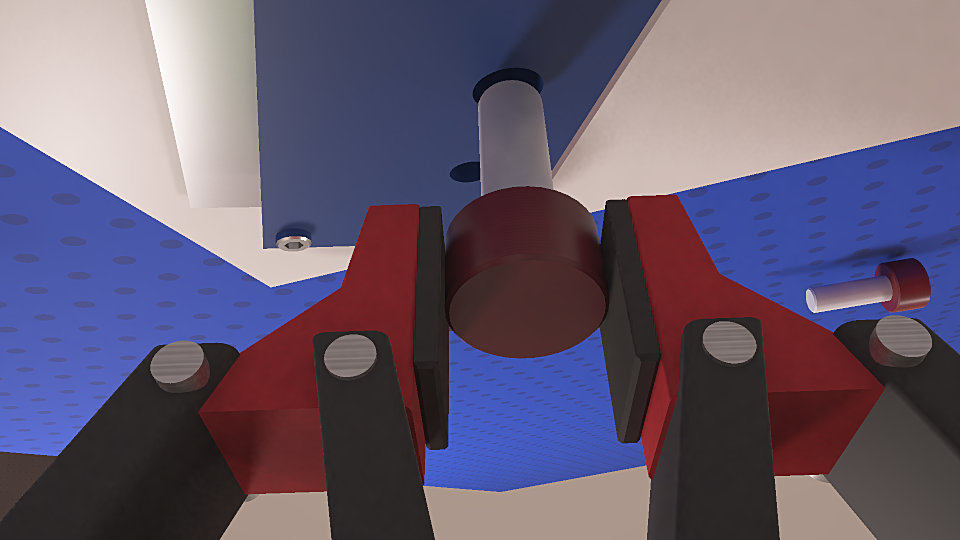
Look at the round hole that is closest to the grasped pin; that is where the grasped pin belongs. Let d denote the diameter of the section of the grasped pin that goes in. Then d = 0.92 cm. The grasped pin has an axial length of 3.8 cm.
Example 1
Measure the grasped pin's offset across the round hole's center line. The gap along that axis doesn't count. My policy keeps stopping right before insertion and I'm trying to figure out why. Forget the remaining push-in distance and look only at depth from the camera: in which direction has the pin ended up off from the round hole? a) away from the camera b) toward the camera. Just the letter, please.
a

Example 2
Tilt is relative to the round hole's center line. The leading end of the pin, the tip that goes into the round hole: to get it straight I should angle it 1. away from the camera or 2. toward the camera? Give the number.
2

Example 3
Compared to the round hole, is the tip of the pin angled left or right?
Right.

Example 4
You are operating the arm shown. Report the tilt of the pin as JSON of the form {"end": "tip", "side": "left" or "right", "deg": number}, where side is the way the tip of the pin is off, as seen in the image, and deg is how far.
{"end": "tip", "side": "right", "deg": 3}

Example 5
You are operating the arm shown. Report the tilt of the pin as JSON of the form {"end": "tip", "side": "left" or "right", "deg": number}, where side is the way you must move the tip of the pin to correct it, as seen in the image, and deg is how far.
{"end": "tip", "side": "left", "deg": 3}
